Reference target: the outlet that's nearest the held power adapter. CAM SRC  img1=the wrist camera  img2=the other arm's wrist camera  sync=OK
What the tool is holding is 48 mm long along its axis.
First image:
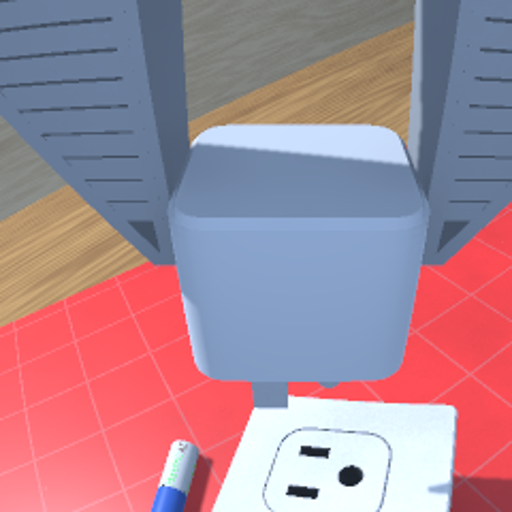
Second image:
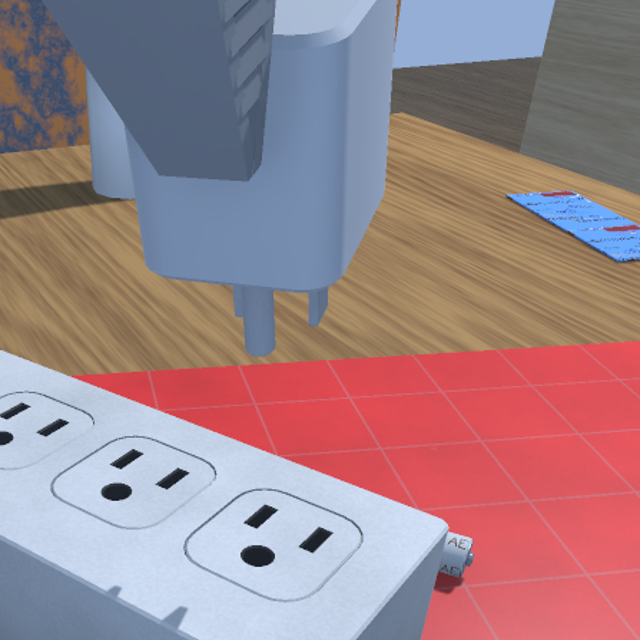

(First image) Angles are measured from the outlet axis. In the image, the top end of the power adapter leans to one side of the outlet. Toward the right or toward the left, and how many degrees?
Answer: Toward the right, 9.6°
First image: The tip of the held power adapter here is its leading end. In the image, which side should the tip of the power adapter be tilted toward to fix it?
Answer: Right
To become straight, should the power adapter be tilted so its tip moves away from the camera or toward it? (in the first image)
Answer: It should be tilted so its tip moves toward the camera.
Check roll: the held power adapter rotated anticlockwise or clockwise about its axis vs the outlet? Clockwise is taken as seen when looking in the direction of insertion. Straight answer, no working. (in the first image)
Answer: anticlockwise
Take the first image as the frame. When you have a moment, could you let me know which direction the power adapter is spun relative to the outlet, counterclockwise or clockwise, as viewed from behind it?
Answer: Counterclockwise
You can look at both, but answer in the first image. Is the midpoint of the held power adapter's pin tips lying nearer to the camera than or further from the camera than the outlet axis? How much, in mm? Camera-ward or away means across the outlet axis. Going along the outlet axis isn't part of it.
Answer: nearer, 3.5 mm
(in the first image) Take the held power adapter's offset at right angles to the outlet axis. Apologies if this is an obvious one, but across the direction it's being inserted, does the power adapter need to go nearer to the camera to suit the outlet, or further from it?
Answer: further
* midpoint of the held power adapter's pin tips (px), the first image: (298, 380)
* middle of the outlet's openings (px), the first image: (328, 473)
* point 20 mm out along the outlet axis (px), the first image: (315, 430)
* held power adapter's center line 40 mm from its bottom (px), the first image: (298, 209)
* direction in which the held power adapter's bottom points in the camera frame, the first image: [0.00, 0.85, 0.52]
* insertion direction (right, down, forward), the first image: [0.18, 0.86, 0.47]
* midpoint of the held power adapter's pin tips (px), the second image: (271, 329)
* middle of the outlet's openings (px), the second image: (274, 540)
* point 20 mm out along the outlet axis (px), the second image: (282, 452)
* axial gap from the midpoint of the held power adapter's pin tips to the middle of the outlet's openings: 42.6 mm
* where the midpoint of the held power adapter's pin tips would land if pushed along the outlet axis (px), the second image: (256, 536)
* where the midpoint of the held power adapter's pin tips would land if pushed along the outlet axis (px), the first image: (329, 485)
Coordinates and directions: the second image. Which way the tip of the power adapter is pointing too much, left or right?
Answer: It points too much to the right.
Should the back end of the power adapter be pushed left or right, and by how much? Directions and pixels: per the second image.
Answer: Right, 5.4°
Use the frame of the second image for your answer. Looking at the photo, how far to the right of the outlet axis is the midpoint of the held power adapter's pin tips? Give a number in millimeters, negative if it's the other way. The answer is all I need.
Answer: -3.5
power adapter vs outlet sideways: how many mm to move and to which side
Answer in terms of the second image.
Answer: 3.5 mm, right
